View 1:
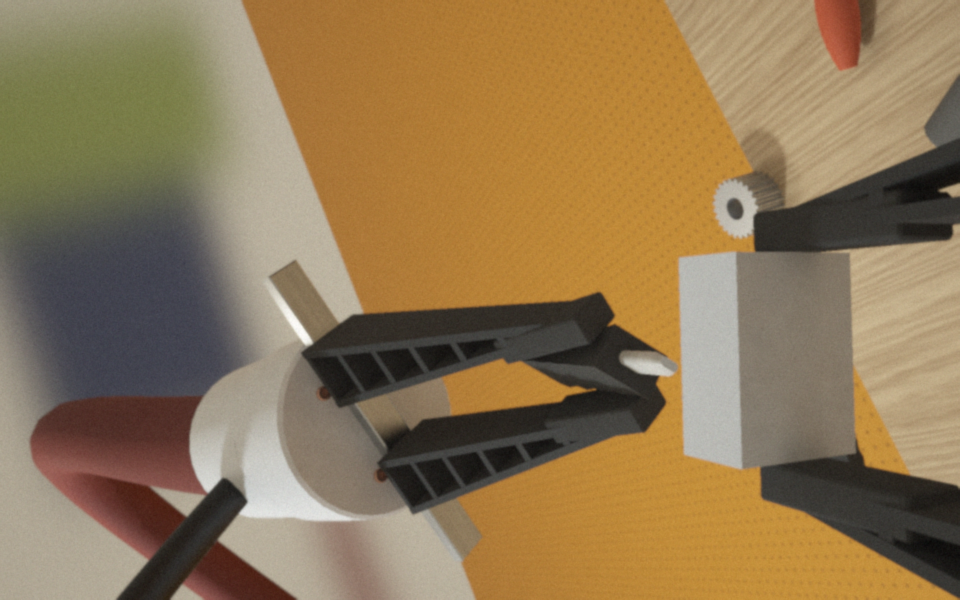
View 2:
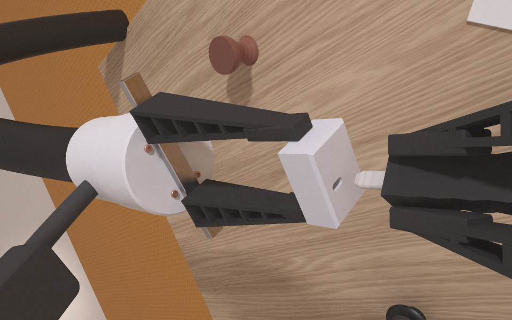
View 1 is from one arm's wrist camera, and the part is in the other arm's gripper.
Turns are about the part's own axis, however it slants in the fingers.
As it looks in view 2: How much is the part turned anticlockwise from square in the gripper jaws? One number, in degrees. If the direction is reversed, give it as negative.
-27
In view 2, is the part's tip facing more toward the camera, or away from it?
Away
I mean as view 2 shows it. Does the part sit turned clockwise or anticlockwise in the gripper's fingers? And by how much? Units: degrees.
27° clockwise
